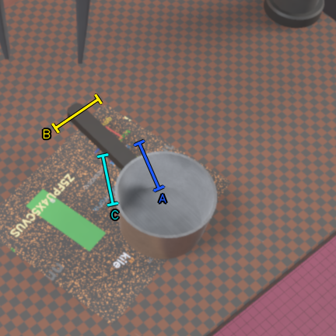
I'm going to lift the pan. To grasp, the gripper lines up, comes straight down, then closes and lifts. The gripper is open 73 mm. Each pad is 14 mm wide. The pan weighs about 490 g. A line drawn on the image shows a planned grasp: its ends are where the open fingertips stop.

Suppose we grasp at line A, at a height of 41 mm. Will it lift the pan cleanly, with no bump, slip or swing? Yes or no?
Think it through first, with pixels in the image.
Open fingertips: (139, 143) and (158, 188)
Way in: clear.
The fingers overlap it by 26 mm from their tips.
Width at the pads: 7 mm
Once gripped, the pads press on it about 5° from head-on.
Weight: about 490 g
Center of mass: (158, 205), 50 mm horizontally from the middle of where it's gripped
The pads can hold that.
Answer: Yes
